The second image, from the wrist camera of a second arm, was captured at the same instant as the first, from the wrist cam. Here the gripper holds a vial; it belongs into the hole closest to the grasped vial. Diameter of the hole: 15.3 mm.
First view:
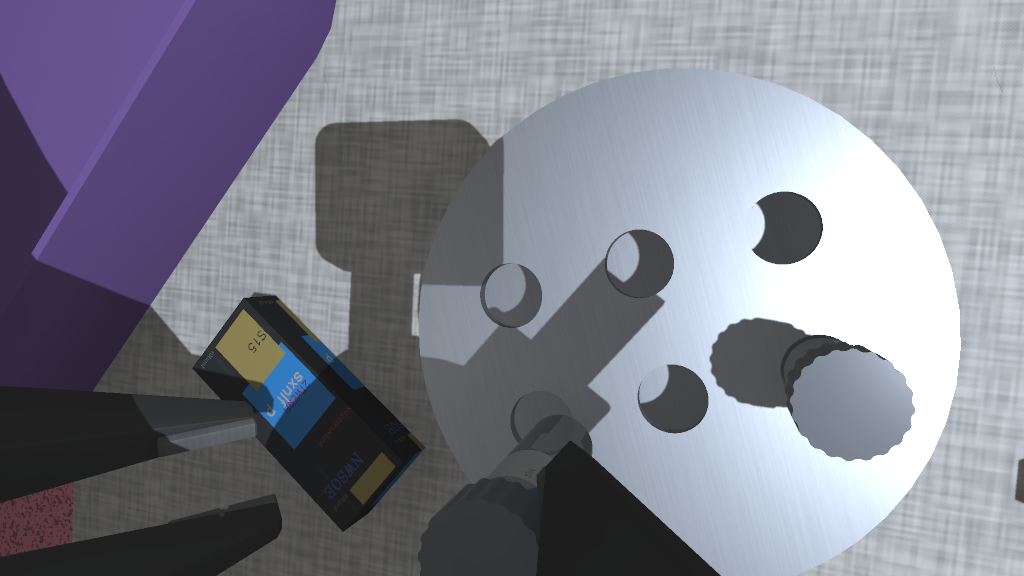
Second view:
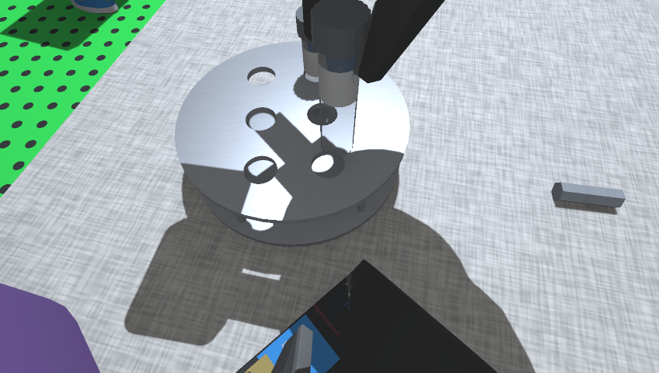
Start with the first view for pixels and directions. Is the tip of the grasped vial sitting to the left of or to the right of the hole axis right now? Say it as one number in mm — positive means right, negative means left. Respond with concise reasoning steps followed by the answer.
Tip at [560, 445], hole at [541, 423]
Gap along the axis ≈ 6.4 mm
Pushed straight in, it lands at [566, 438]
Its miss has a component of 25.4 px right
Scale that way ≈ 4.22 px/mm
Offset = 25.4 / 4.22 = 6.0 mm
Answer: 6.0
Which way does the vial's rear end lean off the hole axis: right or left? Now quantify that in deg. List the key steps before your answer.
Tip at [560, 445]
50 mm back along its center line: [501, 533]
If it were straight, that would be at [488, 532]
The difference has a component of 13.3 px right
At about 6.34 px/mm, that's 13.3 / 6.34 = 2.1 mm
Its rear end leans asin(2.1 / 50) = 2° that way, so its tip points left
Answer: 2 degrees right
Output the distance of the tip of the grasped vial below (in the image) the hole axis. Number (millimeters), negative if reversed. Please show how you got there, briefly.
Tip at [560, 445], hole at [541, 423]
Gap along the axis ≈ 6.4 mm
Pushed straight in, it lands at [566, 438]
Its miss has a component of 13.5 px toward the bottom of the picture
Scale that way ≈ 4.28 px/mm
Offset = 13.5 / 4.28 = 3.2 mm
Answer: 3.2
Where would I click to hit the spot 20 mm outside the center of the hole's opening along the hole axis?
[517, 445]
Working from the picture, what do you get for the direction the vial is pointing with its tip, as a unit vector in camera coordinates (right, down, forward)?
[0.25, -0.03, 0.97]
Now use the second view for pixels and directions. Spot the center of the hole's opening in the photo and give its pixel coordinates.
[328, 164]
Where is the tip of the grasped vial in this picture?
[336, 145]
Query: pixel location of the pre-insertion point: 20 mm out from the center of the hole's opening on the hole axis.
[327, 135]
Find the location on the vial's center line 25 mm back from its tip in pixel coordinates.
[338, 103]
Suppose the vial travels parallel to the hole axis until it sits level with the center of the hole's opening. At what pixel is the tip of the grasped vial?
[336, 154]
